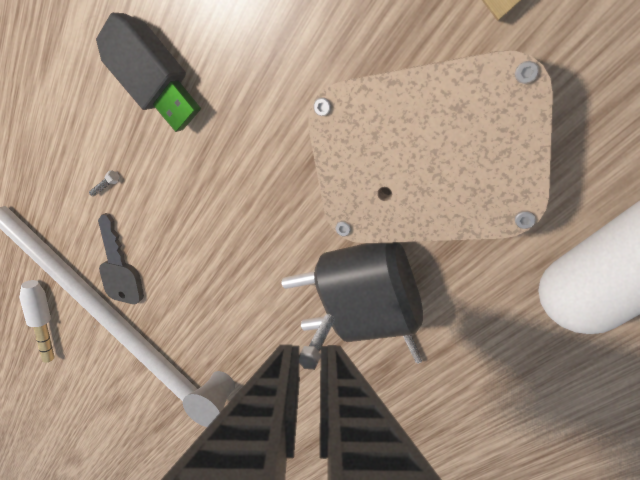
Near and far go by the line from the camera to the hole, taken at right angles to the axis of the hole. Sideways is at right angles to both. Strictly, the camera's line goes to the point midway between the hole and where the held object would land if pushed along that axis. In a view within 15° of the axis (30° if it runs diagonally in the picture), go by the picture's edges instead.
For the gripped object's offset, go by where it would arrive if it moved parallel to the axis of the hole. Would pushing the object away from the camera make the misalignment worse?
Yes
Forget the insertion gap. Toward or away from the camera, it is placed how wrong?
Too far away from the camera
